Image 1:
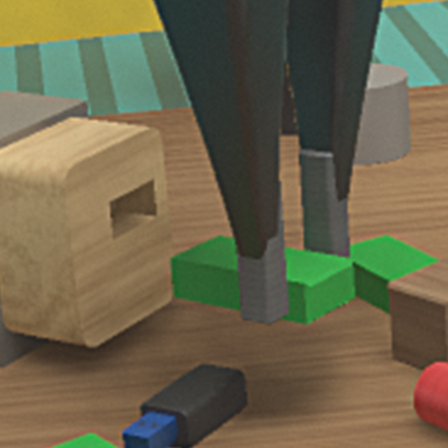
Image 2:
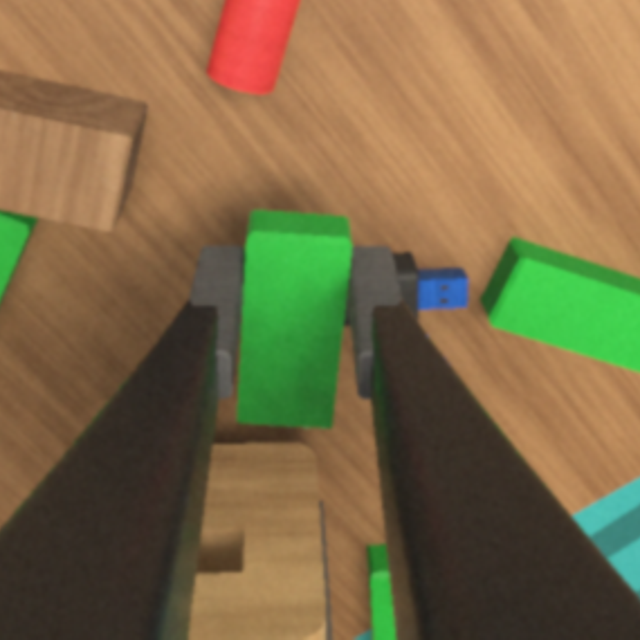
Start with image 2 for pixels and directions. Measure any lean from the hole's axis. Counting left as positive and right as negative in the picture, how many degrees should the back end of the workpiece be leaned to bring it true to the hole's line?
4°
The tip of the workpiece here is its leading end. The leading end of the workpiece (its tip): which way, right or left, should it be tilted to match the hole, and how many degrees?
Right, 4°
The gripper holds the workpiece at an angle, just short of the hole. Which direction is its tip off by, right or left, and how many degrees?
Left, 4 degrees
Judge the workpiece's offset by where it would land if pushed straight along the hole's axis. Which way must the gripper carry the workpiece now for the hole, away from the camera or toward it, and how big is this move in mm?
Toward the camera, 3.0 mm.
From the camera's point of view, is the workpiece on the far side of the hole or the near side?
The far side
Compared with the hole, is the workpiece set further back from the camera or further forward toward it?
Further back
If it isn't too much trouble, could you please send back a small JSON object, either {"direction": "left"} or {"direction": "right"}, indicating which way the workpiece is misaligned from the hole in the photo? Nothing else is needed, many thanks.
{"direction": "right"}
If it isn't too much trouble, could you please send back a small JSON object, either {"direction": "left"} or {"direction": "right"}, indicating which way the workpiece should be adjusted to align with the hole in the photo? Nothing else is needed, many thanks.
{"direction": "left"}
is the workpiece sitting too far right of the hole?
yes
